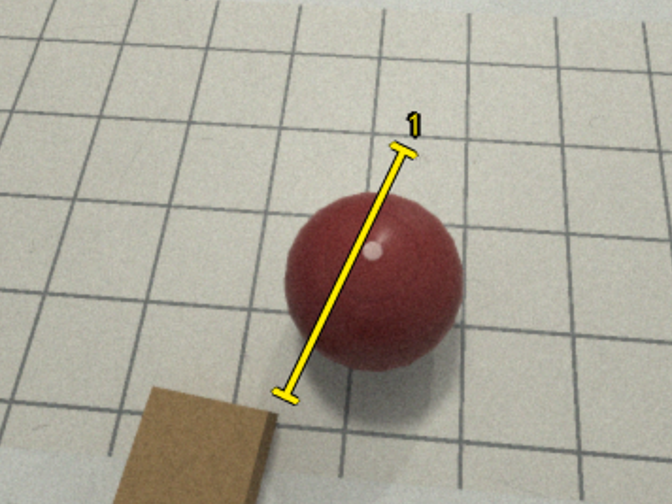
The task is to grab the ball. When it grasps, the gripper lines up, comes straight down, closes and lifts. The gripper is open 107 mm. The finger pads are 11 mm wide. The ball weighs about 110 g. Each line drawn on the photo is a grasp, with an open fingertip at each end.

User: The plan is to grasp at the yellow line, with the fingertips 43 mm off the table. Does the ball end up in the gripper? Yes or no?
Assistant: Yes
